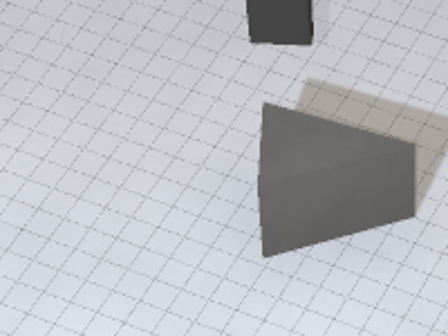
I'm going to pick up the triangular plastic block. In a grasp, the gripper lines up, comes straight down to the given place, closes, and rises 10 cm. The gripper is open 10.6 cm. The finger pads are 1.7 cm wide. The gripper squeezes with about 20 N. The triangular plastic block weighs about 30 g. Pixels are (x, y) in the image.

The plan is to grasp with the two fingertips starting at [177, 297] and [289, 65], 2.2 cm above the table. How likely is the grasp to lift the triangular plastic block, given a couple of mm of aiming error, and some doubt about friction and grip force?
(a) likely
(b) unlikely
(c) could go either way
c
